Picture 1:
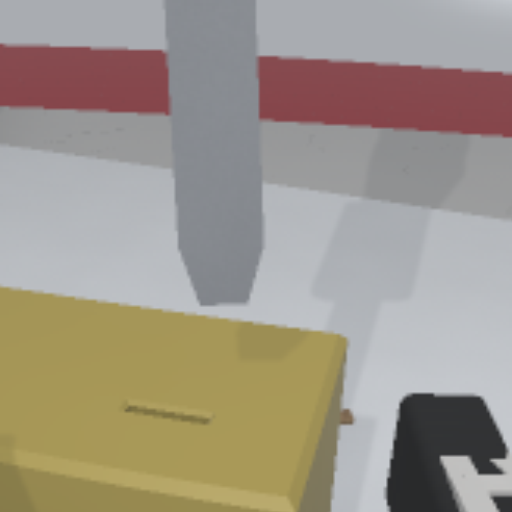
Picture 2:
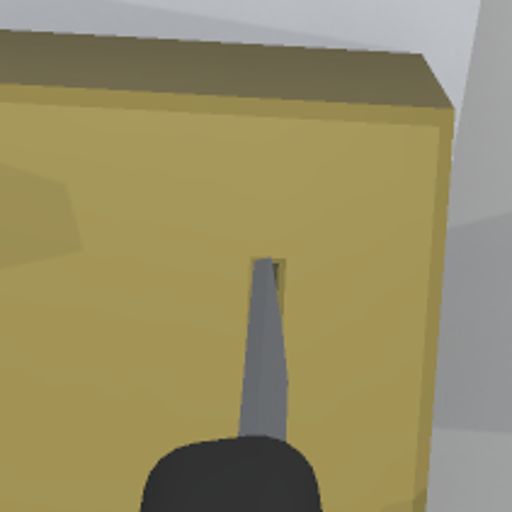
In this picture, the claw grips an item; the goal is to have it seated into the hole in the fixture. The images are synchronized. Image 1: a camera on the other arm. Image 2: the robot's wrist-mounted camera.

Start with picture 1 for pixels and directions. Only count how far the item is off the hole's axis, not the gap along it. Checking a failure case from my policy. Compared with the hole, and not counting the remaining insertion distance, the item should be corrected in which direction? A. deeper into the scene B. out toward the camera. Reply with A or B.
A

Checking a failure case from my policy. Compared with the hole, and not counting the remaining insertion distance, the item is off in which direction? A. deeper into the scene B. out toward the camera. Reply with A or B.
B

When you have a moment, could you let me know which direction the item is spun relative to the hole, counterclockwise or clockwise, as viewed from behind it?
Counterclockwise

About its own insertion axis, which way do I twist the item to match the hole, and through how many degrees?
Clockwise, through 11.7 degrees.

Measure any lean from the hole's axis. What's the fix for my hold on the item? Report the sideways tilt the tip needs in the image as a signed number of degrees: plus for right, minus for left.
-4.4°

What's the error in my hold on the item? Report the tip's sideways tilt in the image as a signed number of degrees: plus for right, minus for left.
4.4°

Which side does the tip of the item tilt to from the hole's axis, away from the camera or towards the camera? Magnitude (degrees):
Towards, 3.2°

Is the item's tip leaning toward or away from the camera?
It's leaning toward the camera.
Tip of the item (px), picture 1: (223, 304)
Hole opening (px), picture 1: (167, 411)
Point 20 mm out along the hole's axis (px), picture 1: (169, 278)
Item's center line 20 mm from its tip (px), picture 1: (216, 152)
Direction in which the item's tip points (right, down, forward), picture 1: [0.04, 0.95, 0.31]
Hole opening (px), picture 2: (264, 325)
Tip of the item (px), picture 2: (273, 291)
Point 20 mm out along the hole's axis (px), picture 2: (268, 382)
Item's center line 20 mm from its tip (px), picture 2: (268, 372)
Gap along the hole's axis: 17 mm
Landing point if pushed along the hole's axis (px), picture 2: (269, 248)
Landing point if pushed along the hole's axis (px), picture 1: (219, 420)
